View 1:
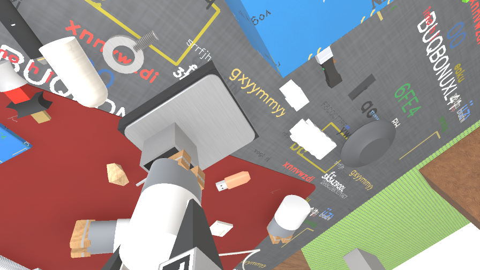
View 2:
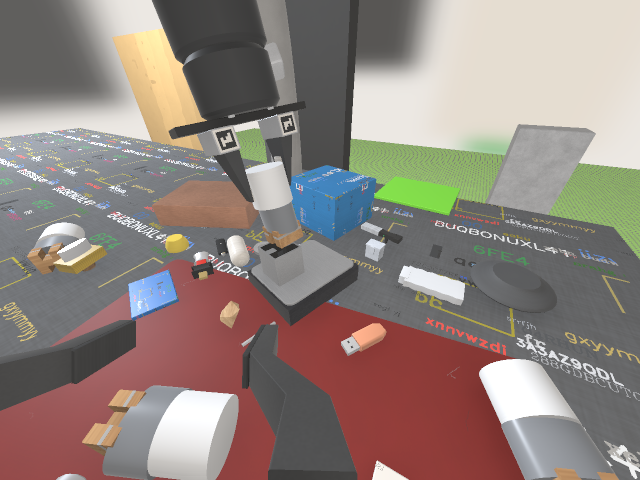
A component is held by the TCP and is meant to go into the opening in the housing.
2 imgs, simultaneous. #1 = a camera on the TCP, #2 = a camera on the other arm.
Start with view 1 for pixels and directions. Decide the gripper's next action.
Tilt the component's back end 9° right and 3° away from the camera, pivoting on its tip. Move the component 7 mm left and 4 mm away from the camera. Then slide it straight in.

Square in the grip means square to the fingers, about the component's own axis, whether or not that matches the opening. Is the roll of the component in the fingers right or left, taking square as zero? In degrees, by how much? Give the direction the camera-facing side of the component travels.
0°
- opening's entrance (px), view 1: [170, 167]
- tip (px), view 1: [180, 169]
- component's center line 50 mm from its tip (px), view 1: [168, 220]
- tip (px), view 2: [285, 239]
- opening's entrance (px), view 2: [279, 247]
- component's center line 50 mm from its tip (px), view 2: [270, 192]
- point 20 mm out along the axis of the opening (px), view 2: [276, 230]
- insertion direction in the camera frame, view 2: [0.06, 0.86, 0.51]
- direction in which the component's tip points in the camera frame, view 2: [0.22, 0.86, 0.46]
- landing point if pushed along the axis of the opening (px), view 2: [286, 244]
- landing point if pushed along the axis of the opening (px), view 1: [179, 163]
